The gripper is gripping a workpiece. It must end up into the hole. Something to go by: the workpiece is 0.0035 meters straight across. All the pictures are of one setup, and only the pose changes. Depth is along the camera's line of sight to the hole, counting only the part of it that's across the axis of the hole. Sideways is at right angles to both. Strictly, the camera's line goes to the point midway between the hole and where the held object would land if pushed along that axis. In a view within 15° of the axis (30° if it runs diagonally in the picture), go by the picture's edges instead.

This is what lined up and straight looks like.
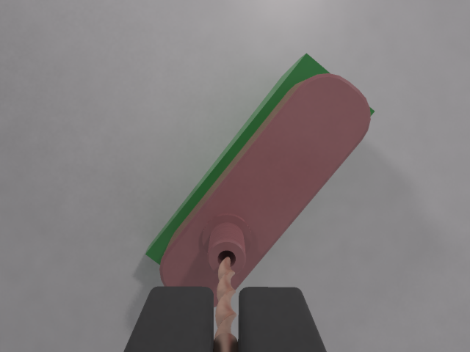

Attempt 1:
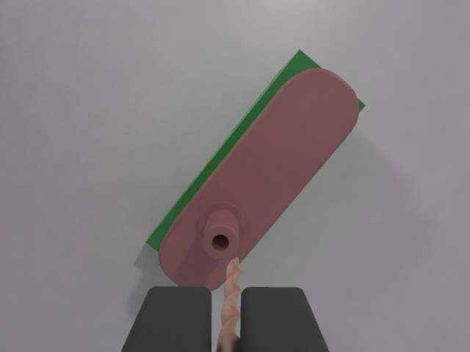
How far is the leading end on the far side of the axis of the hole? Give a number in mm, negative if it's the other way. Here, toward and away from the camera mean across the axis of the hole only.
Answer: 1.8
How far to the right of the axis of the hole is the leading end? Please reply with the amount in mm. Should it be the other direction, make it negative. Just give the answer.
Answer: 3.5
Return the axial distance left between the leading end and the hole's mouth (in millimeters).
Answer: 9.0 mm

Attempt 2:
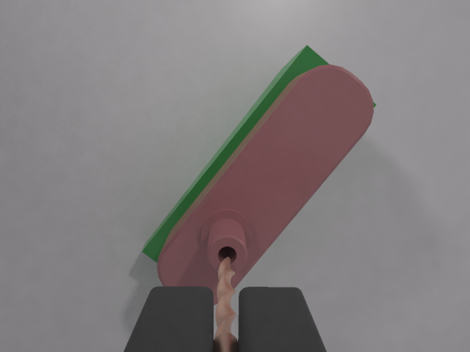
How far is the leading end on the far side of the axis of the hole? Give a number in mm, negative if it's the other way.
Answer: 1.8
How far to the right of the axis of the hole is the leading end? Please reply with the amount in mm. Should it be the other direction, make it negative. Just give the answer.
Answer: -0.2
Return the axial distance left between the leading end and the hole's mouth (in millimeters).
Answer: 0.5 mm

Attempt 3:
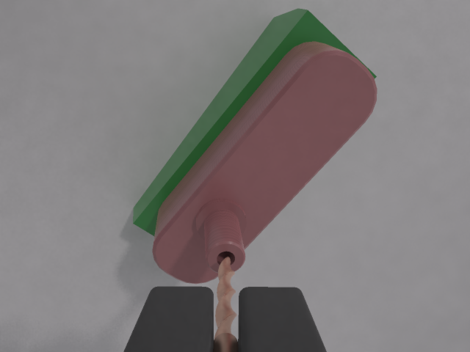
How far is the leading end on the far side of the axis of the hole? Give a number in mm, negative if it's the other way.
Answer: -0.1
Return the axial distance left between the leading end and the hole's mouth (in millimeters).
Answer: 2.2 mm

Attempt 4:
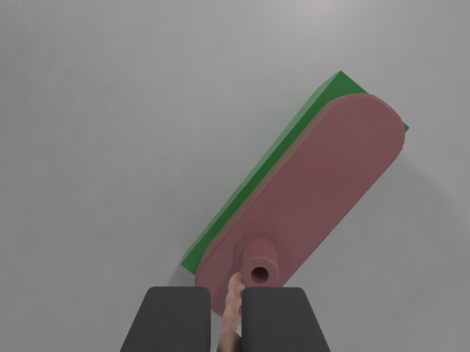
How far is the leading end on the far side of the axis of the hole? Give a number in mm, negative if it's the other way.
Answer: -1.0
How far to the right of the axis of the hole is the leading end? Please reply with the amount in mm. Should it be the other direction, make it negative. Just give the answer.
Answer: -4.9
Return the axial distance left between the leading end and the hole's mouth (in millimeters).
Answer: 6.1 mm

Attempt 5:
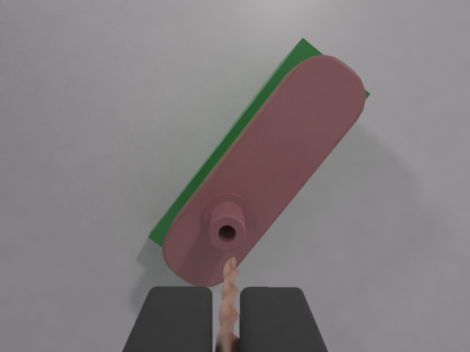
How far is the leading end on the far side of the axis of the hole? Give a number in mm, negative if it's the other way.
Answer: 4.6
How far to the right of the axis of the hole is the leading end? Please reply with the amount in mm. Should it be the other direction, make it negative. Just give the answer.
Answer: 1.0
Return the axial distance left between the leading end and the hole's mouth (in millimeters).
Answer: 7.1 mm

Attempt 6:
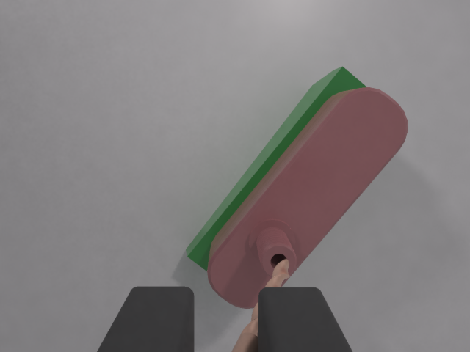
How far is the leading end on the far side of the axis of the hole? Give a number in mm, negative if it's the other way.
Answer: -2.8
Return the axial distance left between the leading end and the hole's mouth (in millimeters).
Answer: 10.6 mm

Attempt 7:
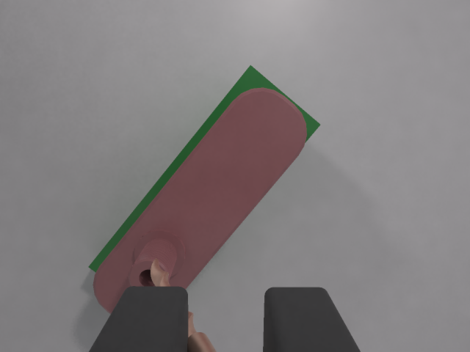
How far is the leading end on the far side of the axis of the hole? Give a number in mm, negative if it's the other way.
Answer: -4.3
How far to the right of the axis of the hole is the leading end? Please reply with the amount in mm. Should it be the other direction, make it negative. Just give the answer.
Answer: 0.2
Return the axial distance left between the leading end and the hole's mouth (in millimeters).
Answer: 2.8 mm
